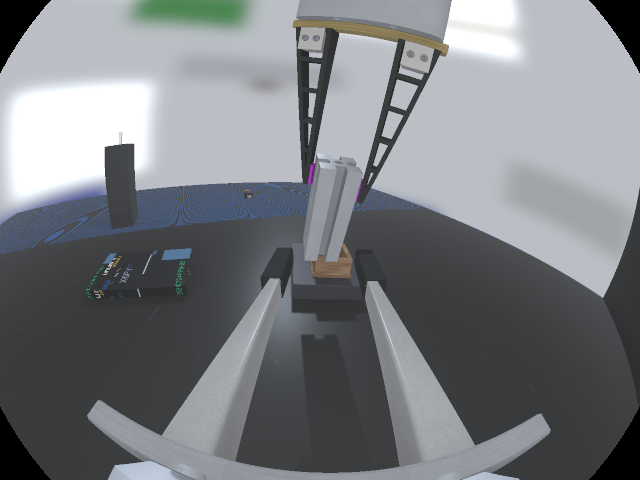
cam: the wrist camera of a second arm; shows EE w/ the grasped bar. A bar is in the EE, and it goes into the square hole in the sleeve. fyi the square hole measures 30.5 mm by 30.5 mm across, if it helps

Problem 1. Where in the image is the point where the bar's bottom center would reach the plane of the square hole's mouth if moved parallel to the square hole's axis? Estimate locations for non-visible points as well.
(317, 261)
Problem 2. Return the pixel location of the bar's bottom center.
(319, 249)
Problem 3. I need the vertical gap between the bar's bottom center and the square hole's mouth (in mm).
12.7
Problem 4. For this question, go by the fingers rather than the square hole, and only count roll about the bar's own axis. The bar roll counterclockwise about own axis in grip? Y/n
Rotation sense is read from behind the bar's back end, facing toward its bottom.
yes
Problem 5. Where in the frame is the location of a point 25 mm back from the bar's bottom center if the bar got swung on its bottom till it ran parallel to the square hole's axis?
(322, 225)
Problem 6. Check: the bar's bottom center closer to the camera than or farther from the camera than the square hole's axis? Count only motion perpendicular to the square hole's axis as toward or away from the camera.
closer
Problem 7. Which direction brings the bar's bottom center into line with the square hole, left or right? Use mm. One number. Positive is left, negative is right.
-12.6
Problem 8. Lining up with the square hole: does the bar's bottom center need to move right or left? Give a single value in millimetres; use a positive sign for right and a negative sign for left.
12.6
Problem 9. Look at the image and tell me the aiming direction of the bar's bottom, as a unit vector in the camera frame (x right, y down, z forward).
[-0.16, 0.75, 0.64]
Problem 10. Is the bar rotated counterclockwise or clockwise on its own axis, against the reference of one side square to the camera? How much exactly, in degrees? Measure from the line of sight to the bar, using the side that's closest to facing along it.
14 degrees counterclockwise
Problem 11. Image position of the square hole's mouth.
(331, 249)
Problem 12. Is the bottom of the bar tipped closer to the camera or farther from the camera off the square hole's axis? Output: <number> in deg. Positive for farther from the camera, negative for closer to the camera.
17
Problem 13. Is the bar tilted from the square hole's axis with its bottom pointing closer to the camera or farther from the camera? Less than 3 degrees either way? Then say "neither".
farther
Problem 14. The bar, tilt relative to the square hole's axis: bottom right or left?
left
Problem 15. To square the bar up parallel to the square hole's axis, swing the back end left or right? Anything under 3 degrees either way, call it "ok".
left
